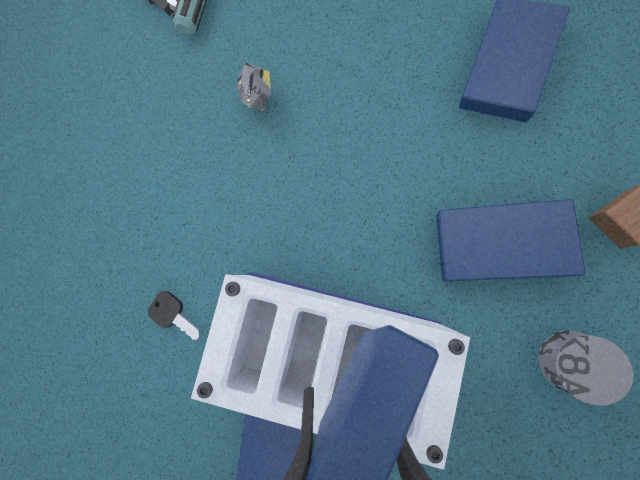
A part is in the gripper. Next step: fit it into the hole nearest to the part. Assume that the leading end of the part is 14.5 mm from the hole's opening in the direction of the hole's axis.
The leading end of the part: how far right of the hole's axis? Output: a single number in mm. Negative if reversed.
+0.1
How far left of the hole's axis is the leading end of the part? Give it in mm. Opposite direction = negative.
-0.1
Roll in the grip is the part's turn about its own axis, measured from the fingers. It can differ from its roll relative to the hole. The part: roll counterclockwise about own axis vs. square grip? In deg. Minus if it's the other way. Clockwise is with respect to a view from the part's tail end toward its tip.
-28
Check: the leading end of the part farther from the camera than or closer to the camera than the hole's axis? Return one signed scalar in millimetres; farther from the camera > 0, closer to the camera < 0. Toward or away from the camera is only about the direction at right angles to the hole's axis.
+0.1
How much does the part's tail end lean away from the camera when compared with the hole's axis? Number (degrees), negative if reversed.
-11
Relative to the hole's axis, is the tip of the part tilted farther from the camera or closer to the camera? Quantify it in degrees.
Farther, 11°
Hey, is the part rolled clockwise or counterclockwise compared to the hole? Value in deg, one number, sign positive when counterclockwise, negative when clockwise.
-14
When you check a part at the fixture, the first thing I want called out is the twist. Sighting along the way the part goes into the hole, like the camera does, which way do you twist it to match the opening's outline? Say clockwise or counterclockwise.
counterclockwise
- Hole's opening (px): (354, 374)
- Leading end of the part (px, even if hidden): (356, 384)
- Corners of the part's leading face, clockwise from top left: (365, 333), (390, 346), (347, 440), (321, 424)
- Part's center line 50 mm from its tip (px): (366, 409)
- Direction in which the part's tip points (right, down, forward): [0.05, 0.29, 0.96]
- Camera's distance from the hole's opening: 16.1 cm
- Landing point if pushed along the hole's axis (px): (354, 374)
